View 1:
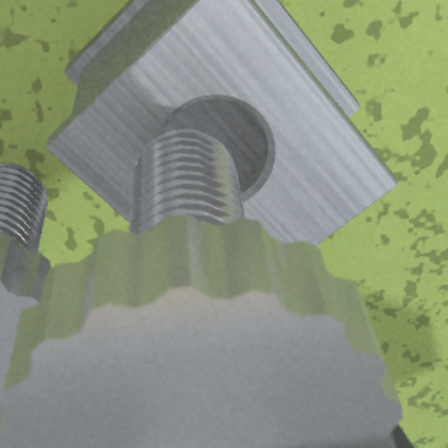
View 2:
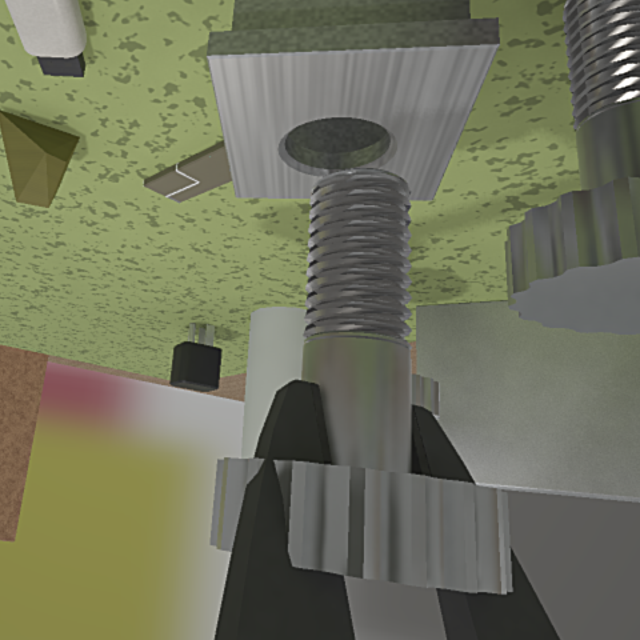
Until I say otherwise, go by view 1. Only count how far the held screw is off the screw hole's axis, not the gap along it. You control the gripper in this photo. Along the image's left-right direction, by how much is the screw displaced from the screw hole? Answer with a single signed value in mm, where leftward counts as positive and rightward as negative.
+6.0 mm
